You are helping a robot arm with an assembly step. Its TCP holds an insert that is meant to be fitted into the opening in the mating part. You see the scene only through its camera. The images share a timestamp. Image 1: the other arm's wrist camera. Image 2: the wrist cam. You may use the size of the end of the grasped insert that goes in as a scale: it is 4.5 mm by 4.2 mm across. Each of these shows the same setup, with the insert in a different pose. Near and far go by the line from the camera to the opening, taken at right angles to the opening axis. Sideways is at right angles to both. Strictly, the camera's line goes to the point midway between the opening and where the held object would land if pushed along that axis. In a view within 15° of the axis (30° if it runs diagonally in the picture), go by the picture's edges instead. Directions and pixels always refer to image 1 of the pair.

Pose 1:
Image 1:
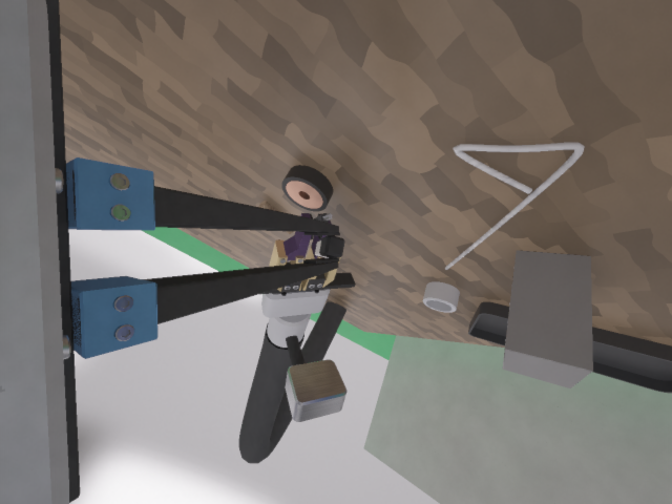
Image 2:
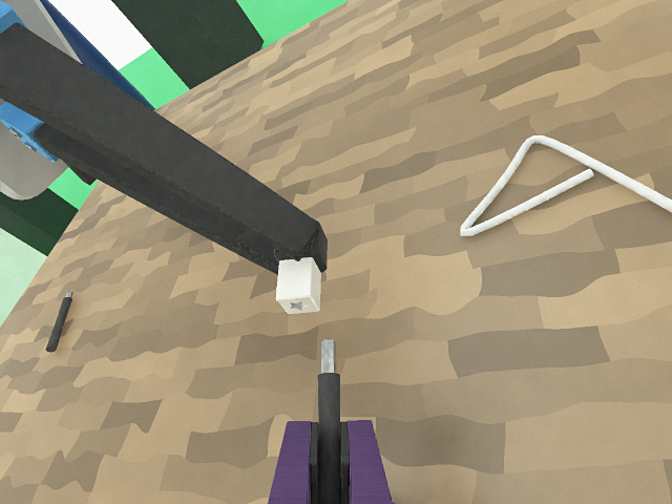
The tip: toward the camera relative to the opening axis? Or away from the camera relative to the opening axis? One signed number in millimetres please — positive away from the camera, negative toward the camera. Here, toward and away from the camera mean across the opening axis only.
16.2
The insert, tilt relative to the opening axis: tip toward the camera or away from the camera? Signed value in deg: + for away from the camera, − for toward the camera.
-3
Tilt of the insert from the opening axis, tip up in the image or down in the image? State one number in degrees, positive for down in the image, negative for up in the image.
3
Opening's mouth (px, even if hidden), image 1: (321, 249)

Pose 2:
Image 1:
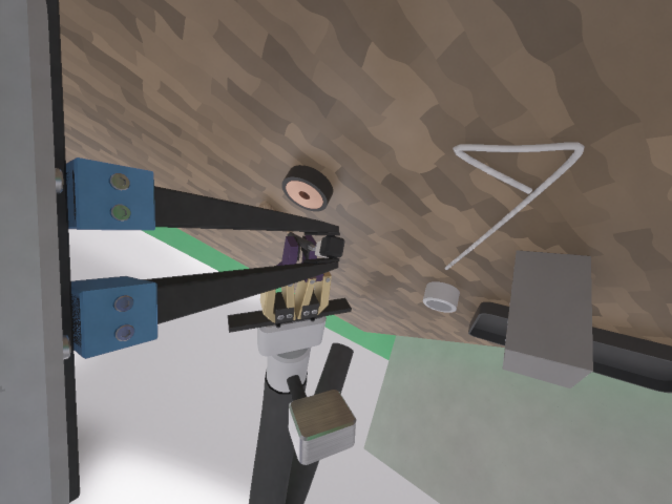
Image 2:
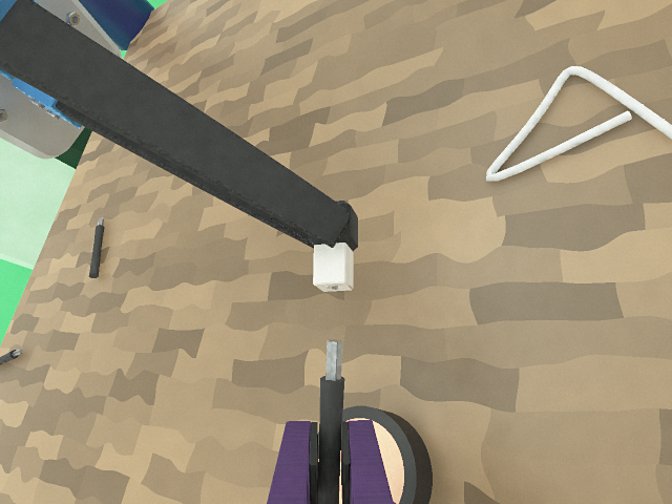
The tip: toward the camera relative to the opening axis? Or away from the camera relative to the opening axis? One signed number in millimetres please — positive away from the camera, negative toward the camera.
0.6
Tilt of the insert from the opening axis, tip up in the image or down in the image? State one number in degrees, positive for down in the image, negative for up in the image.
18
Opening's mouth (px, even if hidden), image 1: (321, 249)

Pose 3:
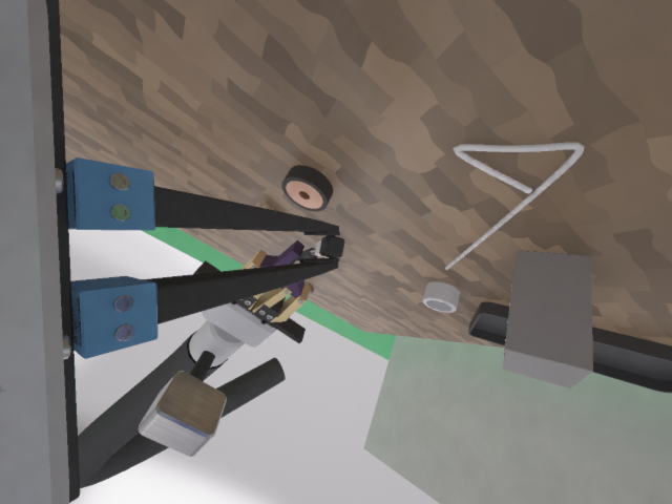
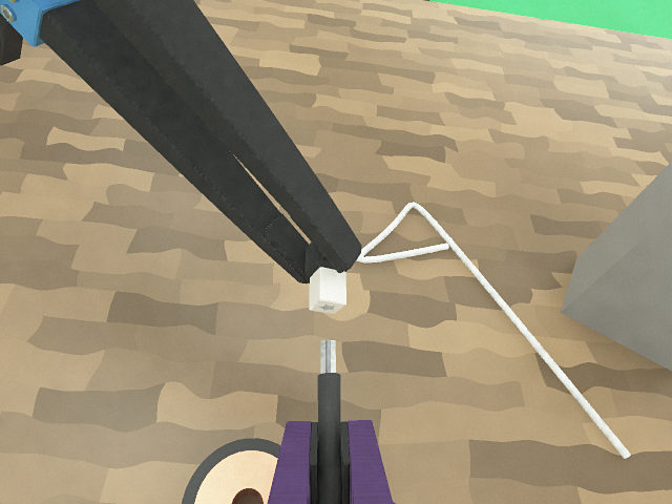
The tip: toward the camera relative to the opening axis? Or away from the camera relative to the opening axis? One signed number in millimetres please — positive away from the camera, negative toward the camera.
0.2
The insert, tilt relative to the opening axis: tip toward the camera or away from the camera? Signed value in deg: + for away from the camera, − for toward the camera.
0
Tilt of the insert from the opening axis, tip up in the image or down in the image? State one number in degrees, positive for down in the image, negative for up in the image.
0
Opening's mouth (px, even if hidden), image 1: (321, 249)

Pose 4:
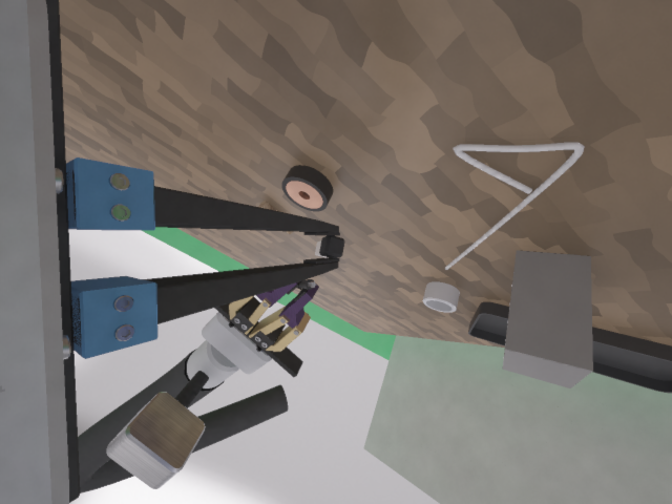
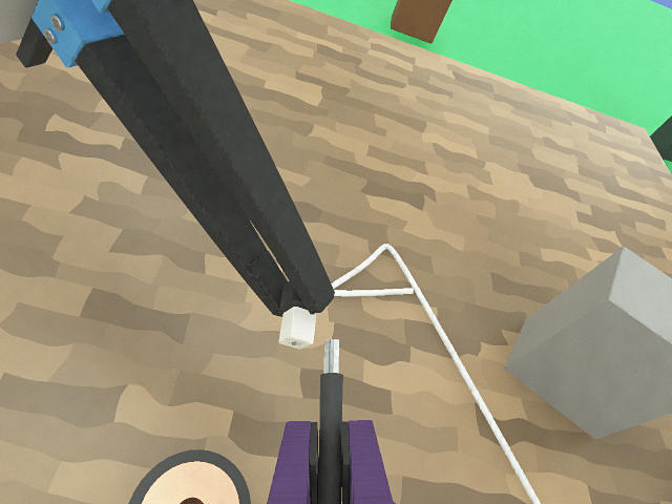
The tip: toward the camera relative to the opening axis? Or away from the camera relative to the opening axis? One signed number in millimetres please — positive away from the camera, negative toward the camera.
-7.3
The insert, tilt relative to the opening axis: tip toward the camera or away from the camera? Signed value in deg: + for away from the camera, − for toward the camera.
-5
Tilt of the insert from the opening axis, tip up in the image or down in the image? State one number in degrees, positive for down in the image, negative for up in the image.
-1
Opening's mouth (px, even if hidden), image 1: (321, 249)

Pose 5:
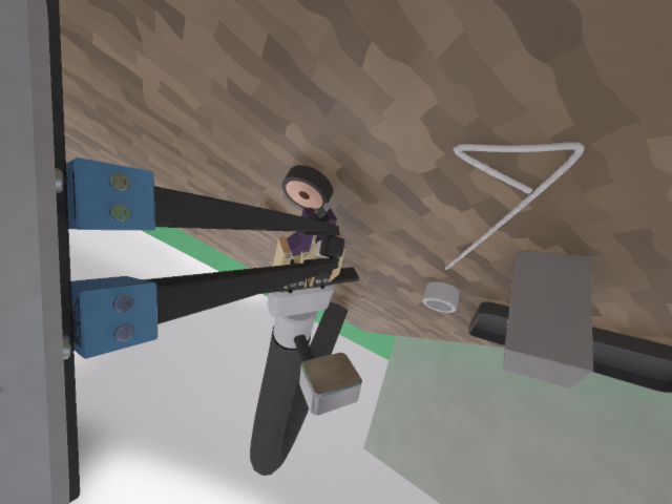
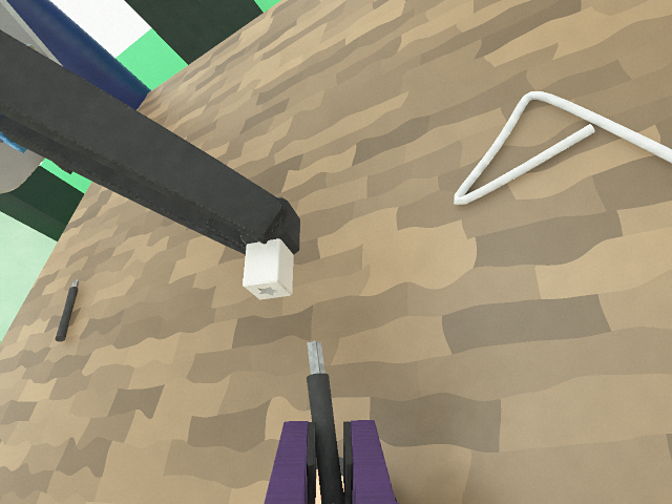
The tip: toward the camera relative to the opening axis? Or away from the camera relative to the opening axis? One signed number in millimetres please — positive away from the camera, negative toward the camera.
21.2
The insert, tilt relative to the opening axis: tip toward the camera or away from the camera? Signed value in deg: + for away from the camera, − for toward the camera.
-6
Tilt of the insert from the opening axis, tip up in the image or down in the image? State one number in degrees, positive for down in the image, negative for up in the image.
-4
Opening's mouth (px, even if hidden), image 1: (321, 249)

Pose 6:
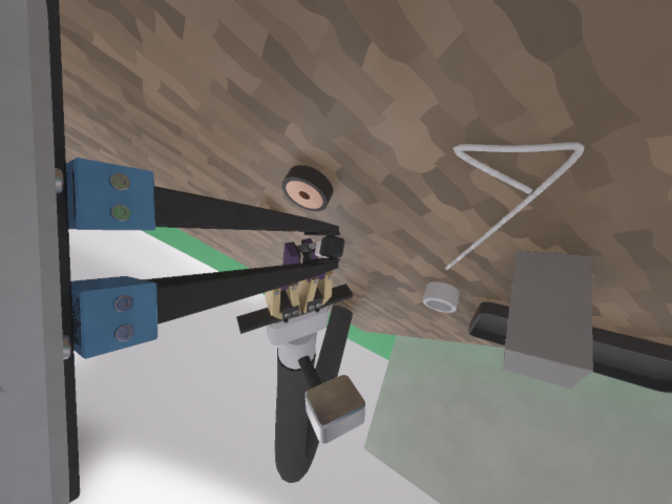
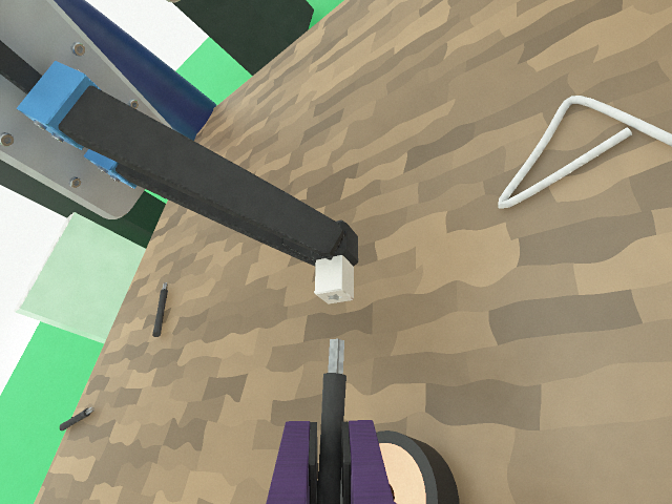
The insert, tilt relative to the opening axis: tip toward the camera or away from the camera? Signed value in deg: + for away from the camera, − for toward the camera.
2
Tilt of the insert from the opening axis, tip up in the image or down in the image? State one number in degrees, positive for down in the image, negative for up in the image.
2
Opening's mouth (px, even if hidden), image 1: (321, 249)
